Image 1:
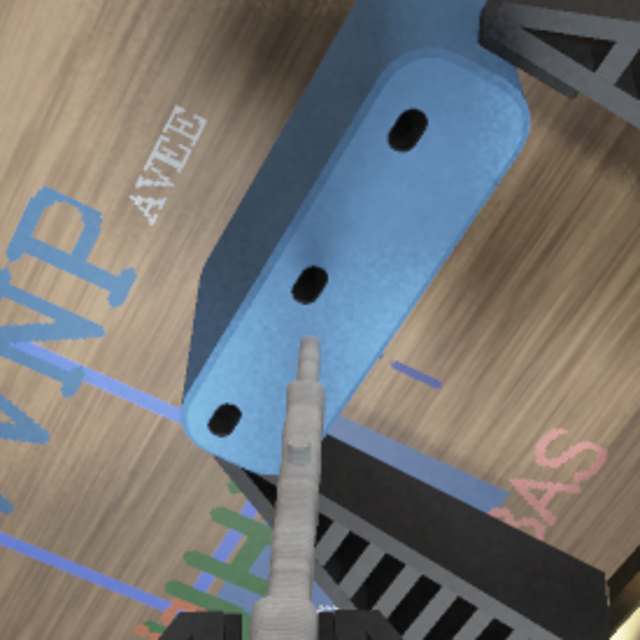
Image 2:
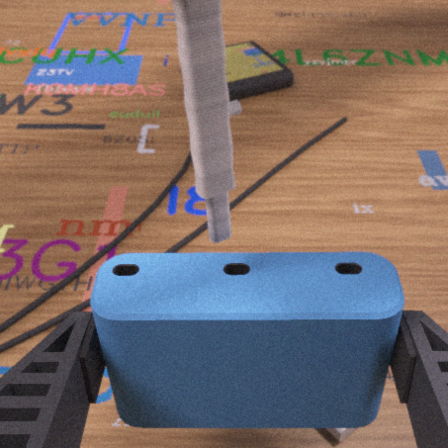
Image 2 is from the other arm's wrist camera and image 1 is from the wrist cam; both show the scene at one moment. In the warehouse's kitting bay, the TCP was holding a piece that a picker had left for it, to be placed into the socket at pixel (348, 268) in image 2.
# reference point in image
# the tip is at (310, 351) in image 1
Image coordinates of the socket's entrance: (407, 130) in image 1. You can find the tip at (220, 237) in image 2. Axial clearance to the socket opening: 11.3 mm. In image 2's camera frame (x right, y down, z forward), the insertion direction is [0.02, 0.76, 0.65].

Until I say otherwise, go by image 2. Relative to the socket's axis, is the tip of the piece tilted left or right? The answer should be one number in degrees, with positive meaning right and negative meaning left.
2.7
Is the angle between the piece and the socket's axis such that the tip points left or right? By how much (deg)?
2.7 degrees right
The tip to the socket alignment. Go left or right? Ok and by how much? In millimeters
28 mm right
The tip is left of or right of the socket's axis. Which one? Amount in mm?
28 mm left
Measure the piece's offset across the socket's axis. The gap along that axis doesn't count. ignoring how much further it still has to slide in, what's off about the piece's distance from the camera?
it's too close
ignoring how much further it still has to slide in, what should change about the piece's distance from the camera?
make it farther
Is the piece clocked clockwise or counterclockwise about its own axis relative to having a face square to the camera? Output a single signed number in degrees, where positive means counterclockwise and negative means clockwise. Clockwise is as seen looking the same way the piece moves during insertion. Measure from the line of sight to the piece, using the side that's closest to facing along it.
23.9
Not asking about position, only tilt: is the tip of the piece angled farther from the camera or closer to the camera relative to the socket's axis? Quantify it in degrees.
0.9 degrees closer
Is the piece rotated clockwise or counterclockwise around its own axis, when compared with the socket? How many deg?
29.1 degrees counterclockwise
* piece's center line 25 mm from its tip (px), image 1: (300, 465)
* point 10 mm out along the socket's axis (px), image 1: (411, 162)
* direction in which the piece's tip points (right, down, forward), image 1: [0.10, -0.59, 0.80]
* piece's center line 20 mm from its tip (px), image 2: (212, 158)
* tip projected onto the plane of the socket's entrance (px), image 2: (222, 275)
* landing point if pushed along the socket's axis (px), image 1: (310, 309)
